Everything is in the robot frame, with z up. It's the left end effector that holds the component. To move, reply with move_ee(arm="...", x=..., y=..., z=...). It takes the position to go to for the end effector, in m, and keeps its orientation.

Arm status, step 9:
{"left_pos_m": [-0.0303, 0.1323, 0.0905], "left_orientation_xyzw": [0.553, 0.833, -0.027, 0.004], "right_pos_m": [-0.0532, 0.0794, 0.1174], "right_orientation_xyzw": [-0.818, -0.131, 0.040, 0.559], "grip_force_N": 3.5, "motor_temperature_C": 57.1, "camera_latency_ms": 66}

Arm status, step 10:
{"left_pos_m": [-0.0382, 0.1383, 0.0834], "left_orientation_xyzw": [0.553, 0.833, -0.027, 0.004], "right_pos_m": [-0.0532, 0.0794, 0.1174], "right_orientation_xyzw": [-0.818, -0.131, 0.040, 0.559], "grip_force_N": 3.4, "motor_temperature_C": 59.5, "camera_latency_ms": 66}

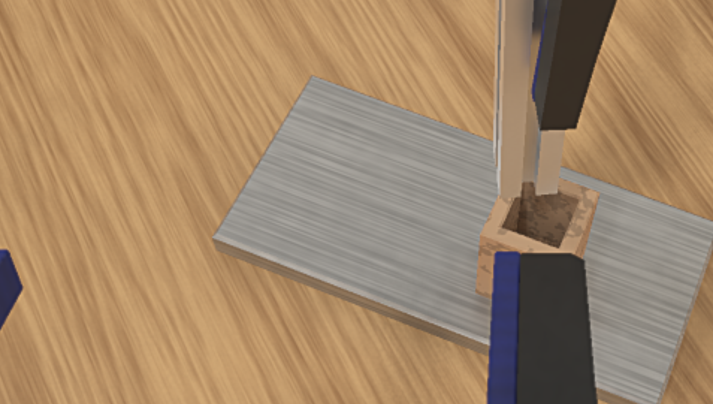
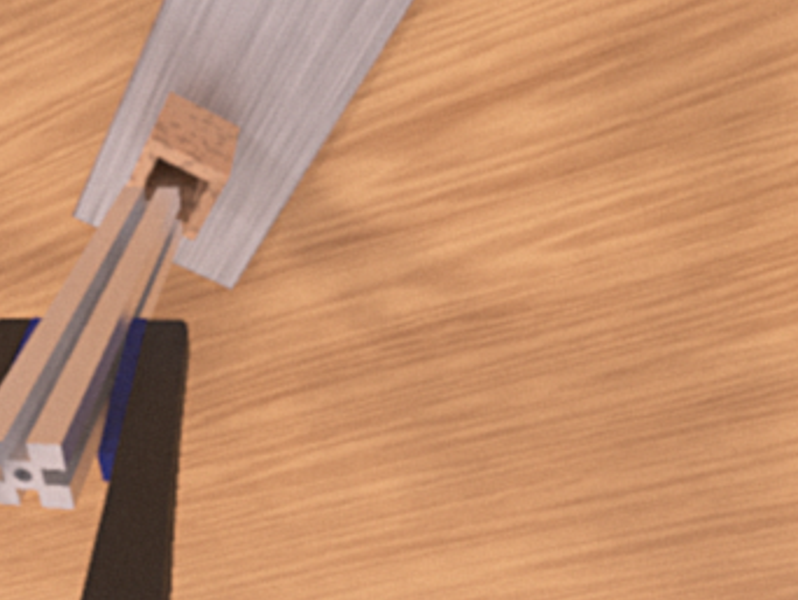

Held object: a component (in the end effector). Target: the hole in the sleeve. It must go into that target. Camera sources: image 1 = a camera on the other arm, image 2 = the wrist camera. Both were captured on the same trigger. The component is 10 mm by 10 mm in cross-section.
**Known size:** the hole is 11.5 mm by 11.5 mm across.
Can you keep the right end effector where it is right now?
move_ee(arm="right", x=-0.0532, y=0.0794, z=0.1174)
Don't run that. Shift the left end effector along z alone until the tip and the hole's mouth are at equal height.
move_ee(arm="left", x=-0.0382, y=0.1383, z=0.0674)
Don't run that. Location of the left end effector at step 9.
[-0.0303, 0.1323, 0.0905]
